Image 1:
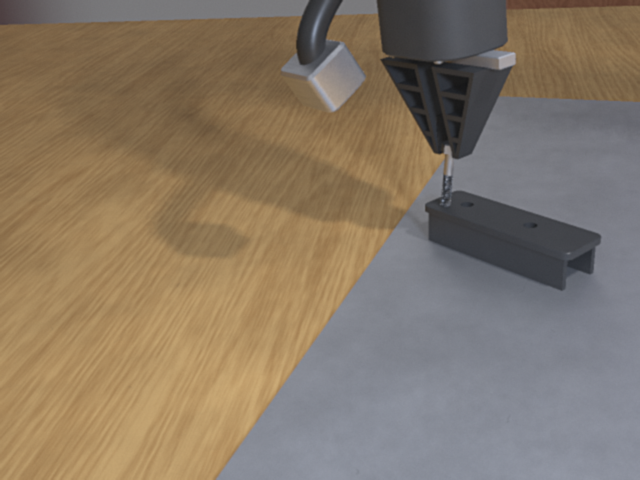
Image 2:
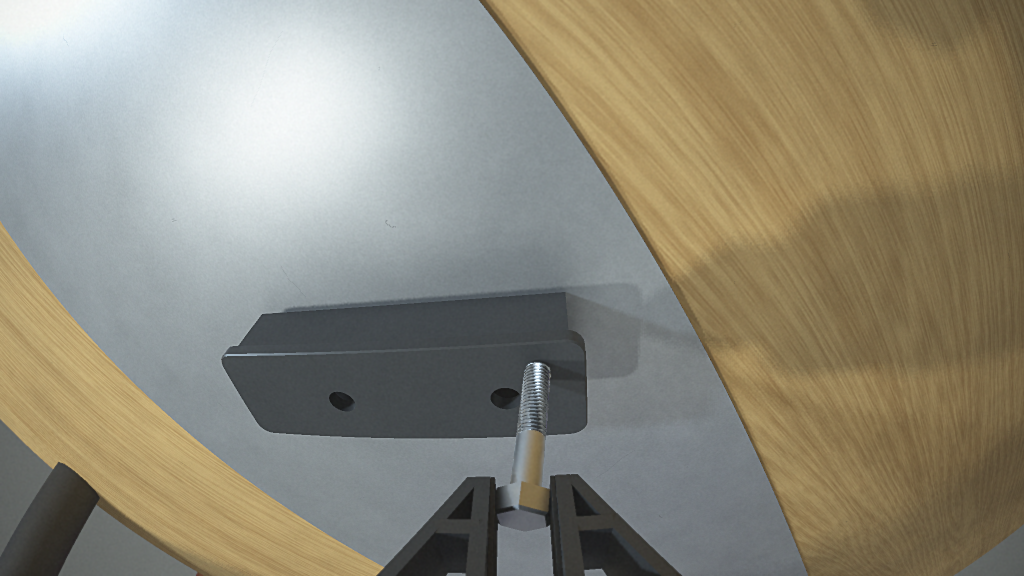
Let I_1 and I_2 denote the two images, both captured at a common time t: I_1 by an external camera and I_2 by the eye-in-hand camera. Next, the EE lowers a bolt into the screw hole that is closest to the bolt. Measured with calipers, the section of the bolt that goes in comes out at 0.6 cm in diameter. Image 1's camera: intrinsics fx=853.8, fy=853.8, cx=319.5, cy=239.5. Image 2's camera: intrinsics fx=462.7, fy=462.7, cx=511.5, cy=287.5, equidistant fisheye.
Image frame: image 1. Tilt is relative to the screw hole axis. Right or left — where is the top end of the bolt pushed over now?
It is pushed over to the right.

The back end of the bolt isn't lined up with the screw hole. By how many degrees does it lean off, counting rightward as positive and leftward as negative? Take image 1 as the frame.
+5°

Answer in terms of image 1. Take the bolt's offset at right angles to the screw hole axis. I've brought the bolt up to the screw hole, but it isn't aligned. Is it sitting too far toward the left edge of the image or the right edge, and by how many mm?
The left edge, 12.2 mm
